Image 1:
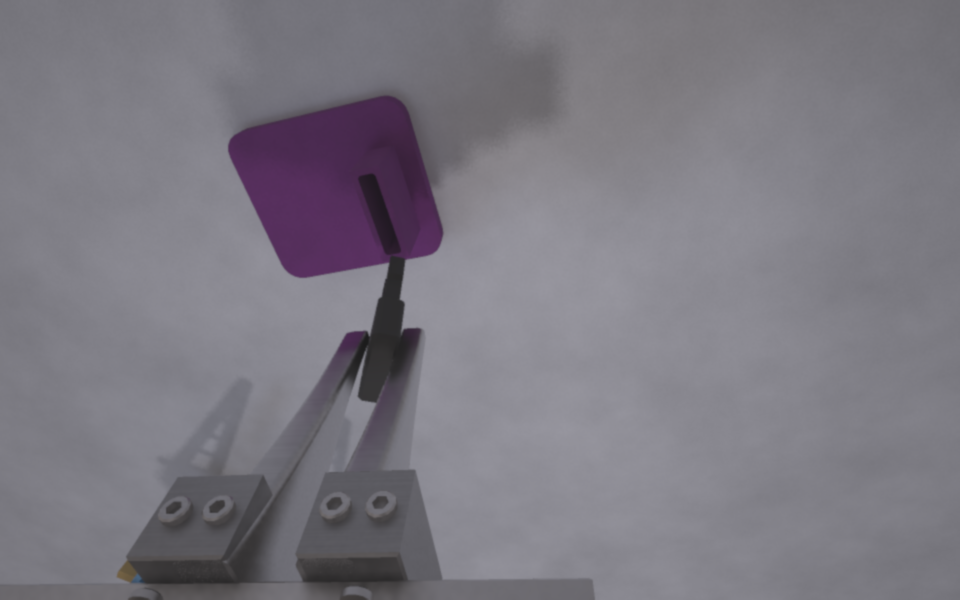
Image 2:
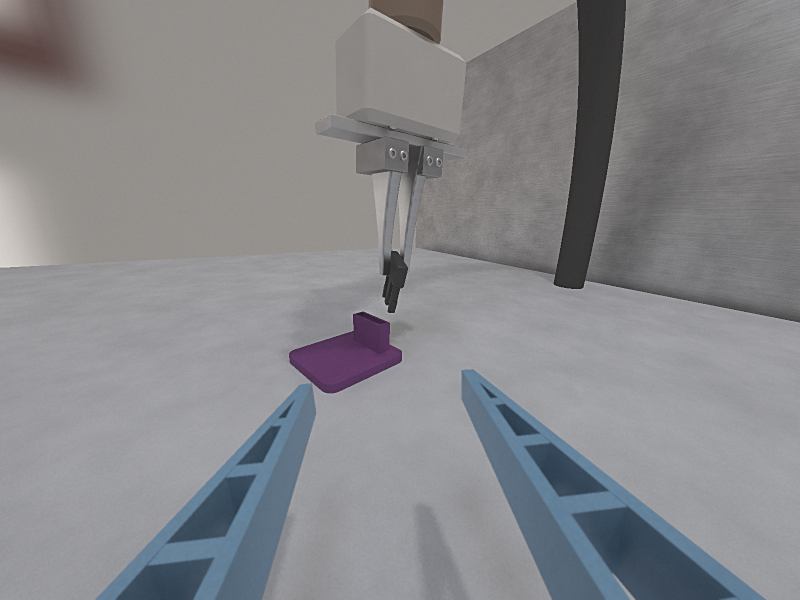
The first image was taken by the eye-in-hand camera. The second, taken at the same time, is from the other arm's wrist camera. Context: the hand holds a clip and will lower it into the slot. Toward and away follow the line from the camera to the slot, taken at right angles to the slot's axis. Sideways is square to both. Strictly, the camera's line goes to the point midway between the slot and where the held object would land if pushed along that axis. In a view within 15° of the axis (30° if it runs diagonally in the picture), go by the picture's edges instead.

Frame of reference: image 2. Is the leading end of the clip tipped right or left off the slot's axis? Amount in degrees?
10° left
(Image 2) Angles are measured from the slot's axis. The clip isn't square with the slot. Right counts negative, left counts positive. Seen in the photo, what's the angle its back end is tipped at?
-10°
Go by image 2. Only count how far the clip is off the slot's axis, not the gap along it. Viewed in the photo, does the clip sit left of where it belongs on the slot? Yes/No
No
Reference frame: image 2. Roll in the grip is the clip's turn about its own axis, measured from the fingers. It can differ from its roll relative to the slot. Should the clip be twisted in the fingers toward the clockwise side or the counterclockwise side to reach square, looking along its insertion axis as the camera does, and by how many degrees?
the counterclockwise side, 23 degrees
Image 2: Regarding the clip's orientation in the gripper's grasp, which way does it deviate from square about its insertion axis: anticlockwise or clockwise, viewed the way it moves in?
Clockwise
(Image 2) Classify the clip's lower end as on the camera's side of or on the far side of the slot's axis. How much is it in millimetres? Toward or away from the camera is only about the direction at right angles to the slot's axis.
14 mm to the camera's side
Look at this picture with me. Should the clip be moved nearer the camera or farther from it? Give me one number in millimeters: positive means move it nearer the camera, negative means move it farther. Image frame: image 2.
-14 mm
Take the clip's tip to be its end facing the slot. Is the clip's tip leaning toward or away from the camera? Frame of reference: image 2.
It's leaning away from the camera.
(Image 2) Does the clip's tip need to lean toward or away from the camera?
It needs to lean toward the camera.
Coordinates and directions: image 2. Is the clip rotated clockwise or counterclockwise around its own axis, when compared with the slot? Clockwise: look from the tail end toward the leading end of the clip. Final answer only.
Clockwise
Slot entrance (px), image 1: (380, 216)
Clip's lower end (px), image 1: (391, 284)
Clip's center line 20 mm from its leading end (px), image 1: (384, 328)
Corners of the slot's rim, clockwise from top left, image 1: (356, 176), (374, 172), (402, 252), (385, 255)
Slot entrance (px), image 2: (370, 318)
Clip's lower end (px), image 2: (388, 304)
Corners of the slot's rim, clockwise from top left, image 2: (356, 314), (362, 312), (386, 322), (379, 324)
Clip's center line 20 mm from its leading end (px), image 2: (393, 280)
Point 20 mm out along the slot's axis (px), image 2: (370, 294)
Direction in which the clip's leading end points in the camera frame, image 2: [-0.21, 0.88, 0.43]
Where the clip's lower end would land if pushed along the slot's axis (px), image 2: (387, 324)
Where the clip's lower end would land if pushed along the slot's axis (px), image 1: (401, 262)
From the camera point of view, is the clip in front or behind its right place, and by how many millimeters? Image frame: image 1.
Behind, 13 mm
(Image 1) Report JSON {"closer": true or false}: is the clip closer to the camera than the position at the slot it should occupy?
{"closer": false}
